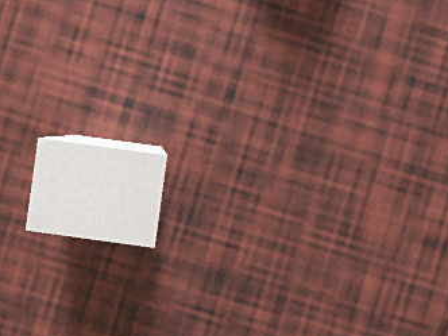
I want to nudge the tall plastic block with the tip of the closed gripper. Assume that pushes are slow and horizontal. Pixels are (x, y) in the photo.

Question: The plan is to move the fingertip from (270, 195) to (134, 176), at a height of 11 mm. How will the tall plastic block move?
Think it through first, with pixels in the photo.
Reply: In the photo, it goes mostly left.
The center of mass is at (107, 180). Projected to the push's height, it's at (113, 173).
The push's line passes through the center of mass.
Pushing left, through the center of mass, slides it with almost no turn.
Answer: It slides along with almost no turn.
